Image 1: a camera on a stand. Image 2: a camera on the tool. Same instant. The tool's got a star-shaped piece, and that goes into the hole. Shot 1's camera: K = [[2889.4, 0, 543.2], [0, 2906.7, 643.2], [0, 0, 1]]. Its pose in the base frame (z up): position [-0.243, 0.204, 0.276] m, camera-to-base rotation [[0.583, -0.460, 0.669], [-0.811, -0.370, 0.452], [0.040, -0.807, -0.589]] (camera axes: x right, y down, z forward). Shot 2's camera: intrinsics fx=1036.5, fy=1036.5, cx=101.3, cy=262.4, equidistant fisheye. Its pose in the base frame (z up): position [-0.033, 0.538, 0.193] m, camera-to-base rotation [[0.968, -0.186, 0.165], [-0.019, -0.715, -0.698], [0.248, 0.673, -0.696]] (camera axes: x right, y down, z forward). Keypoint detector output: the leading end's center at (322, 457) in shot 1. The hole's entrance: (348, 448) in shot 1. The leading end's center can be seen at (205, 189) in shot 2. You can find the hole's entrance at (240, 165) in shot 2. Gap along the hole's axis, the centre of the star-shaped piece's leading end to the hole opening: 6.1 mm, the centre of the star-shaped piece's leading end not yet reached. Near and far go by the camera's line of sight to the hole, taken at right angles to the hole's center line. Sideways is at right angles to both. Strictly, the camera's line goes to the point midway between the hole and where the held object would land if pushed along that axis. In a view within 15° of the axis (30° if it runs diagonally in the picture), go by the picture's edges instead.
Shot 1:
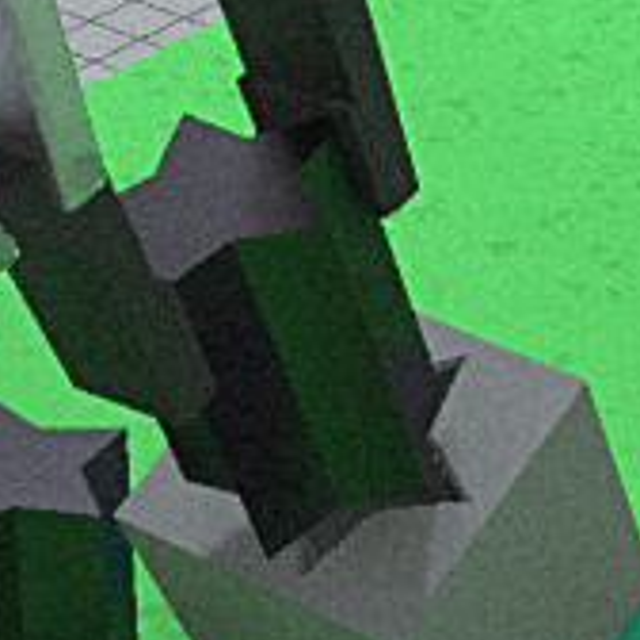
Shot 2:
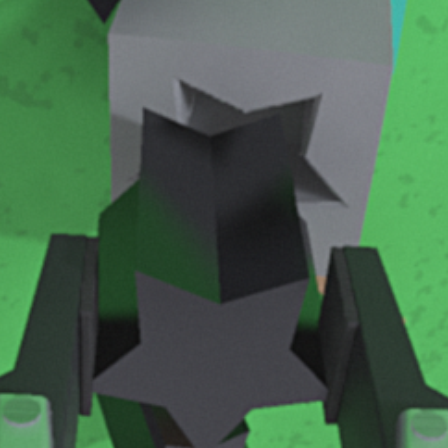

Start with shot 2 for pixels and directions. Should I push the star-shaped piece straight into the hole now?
No. Tilt the star-shaped piece's back end 8 deg left and 8 deg farther from the camera, pivoting on its leading end. Move the star-shaped piece 5 mm right and 2 mm closer to the camera. Then push it straight in.
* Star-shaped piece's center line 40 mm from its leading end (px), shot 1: (229, 230)
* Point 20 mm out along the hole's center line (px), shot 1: (307, 362)
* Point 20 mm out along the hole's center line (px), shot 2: (228, 239)
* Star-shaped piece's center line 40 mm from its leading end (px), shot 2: (212, 335)
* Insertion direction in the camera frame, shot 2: [0.20, -0.69, 0.70]
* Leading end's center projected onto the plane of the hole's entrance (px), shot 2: (210, 168)
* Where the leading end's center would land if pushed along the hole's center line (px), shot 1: (334, 482)

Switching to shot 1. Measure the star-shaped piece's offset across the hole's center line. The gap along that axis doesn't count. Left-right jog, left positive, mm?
-4 mm

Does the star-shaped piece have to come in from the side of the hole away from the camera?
No

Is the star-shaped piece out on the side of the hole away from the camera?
No
